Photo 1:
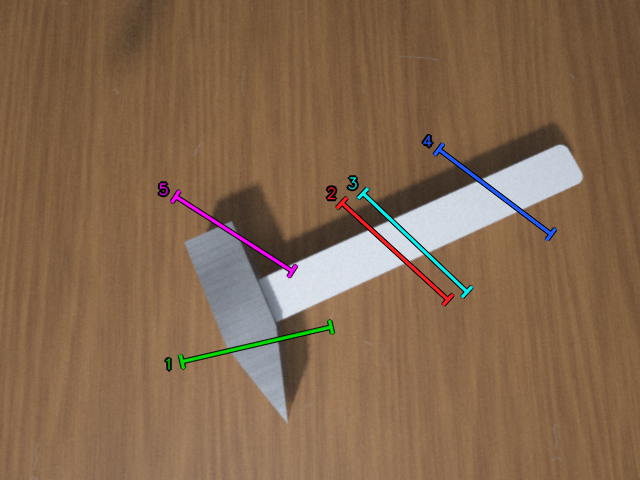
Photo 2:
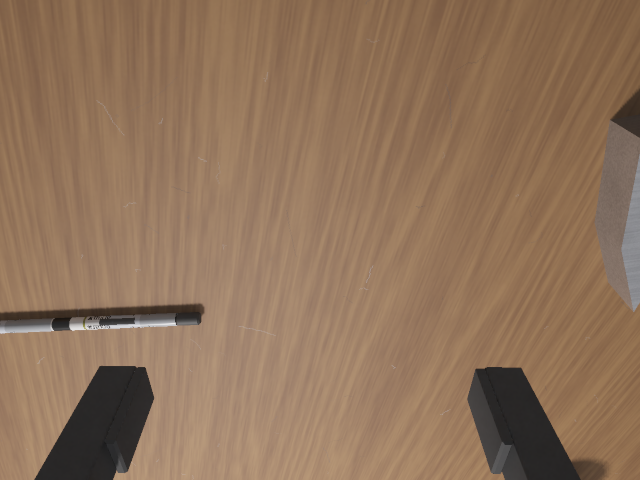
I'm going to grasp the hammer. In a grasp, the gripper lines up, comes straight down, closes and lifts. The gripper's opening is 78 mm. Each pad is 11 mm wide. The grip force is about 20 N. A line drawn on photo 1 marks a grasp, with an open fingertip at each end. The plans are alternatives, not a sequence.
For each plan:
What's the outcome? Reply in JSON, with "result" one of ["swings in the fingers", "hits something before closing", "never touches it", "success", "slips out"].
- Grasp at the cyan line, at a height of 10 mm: {"result": "swings in the fingers"}
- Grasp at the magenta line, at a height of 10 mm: {"result": "hits something before closing"}
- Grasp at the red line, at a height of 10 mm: {"result": "swings in the fingers"}
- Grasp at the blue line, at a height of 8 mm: {"result": "swings in the fingers"}
